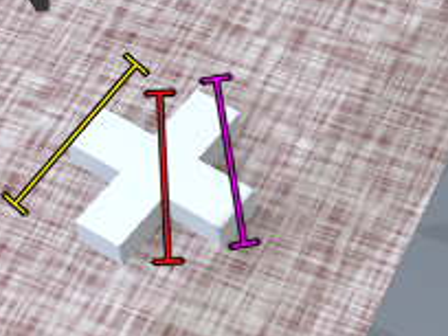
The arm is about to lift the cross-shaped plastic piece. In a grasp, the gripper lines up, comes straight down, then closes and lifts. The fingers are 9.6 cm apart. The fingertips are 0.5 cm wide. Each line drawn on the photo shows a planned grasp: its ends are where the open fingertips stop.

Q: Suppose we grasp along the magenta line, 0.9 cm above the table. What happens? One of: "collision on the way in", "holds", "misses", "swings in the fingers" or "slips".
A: slips
